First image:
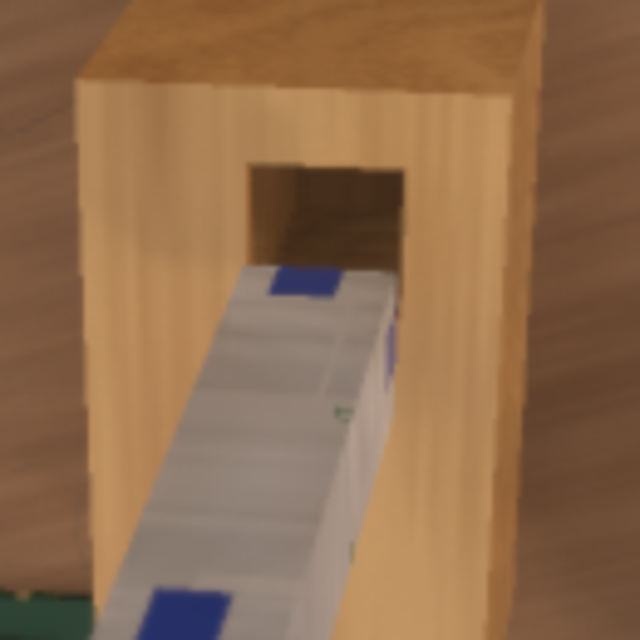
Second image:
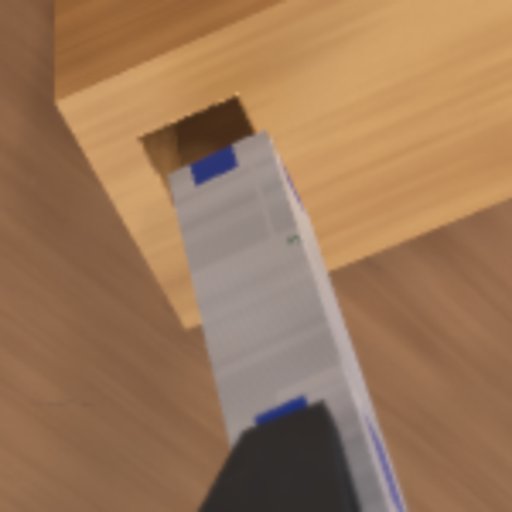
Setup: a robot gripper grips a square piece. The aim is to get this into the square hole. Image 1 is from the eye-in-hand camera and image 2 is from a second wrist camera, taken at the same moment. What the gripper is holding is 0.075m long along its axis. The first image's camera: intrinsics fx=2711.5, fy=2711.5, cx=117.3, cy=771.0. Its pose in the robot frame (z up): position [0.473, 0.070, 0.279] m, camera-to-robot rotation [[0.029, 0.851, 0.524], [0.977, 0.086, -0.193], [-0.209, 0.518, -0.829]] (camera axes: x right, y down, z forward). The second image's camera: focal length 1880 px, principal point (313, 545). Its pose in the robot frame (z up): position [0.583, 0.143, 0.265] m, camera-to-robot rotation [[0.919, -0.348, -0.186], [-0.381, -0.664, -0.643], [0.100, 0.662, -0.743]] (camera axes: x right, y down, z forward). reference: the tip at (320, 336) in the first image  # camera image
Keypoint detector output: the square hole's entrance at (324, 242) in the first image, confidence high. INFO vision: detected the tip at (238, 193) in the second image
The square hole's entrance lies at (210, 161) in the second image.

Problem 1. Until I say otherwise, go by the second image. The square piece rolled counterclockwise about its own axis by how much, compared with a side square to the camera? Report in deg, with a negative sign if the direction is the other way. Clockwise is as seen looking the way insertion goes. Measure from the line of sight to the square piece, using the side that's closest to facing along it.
10.2
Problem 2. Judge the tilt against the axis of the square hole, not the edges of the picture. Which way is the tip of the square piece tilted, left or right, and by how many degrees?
Left, 4.3 degrees
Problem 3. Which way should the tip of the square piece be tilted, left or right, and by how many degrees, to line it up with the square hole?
Right, 4.3 degrees
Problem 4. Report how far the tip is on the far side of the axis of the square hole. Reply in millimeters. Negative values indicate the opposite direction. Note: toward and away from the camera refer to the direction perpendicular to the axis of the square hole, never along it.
-2.3
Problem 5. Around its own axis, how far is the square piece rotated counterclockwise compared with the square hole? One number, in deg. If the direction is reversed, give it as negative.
0.0
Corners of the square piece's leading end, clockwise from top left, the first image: (244, 262), (397, 270), (394, 408), (246, 399)
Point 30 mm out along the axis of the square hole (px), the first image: (261, 397)
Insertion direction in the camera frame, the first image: [0.21, -0.52, 0.83]
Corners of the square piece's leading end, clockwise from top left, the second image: (167, 173), (265, 127), (307, 212), (212, 256)
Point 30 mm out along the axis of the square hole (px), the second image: (227, 314)
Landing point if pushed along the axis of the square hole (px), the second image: (231, 140)
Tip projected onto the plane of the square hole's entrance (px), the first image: (341, 281)
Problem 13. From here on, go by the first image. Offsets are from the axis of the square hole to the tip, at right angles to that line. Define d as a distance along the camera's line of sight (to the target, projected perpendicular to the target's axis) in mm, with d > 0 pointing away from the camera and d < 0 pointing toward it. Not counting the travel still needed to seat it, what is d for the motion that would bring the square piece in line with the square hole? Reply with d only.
-2.5
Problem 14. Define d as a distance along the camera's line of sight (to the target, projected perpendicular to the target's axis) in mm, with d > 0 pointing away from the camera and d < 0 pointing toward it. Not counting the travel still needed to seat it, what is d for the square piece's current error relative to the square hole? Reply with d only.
2.5
